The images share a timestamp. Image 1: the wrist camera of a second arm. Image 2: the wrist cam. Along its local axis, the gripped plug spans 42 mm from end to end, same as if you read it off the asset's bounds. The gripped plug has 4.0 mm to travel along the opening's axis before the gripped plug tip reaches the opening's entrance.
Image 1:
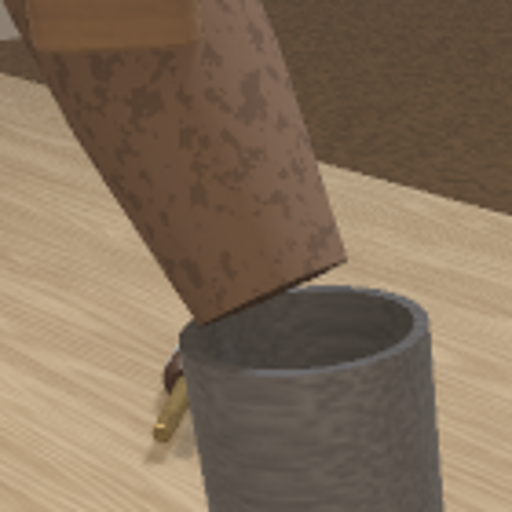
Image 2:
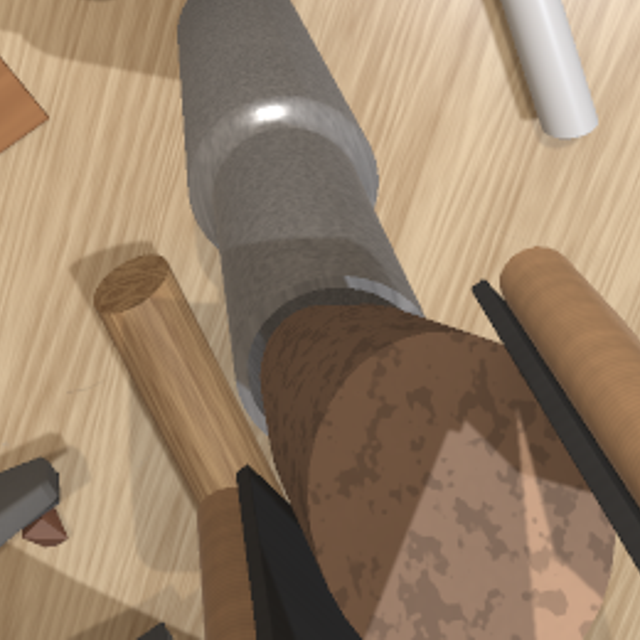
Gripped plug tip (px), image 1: (274, 293)
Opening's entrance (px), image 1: (304, 327)
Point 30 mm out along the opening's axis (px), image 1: (264, 12)
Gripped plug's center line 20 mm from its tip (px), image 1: (181, 99)
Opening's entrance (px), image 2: (336, 369)
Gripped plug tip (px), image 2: (327, 379)
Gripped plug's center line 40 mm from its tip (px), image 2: (452, 494)
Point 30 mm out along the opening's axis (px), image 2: (405, 602)
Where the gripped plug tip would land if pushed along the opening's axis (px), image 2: (321, 356)
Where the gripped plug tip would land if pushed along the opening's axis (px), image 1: (279, 331)

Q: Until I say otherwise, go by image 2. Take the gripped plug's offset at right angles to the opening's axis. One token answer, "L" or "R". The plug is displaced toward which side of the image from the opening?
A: L

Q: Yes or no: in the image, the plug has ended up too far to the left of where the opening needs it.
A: Yes

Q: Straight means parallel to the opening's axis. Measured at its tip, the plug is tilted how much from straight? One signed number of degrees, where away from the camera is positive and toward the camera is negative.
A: +26°

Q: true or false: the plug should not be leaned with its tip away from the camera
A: true

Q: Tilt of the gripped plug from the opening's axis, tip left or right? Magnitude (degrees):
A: Left, 10 degrees

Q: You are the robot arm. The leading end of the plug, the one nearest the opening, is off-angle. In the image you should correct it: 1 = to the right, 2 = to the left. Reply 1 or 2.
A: 1

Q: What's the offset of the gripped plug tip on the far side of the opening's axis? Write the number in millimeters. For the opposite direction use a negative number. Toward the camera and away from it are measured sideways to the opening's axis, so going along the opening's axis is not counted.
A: -2.2

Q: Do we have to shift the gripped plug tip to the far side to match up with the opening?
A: Yes

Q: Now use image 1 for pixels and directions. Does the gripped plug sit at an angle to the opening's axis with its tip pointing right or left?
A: Right
